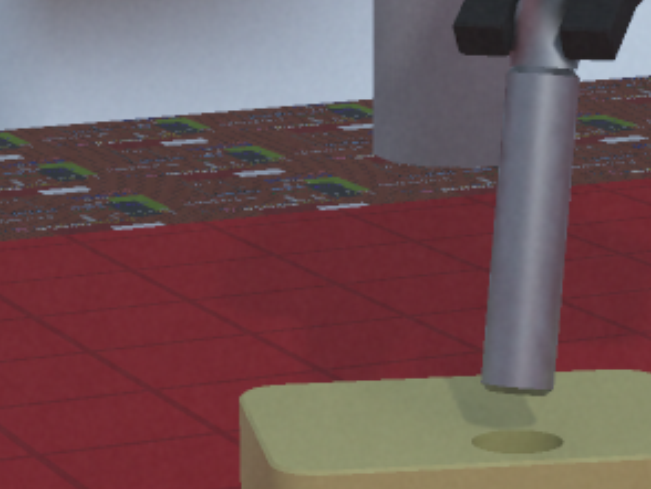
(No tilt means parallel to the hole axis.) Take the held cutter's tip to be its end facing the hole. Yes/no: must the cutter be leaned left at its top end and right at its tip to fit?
yes
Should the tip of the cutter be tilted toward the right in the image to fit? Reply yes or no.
yes
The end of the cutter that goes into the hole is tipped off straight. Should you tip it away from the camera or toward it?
away
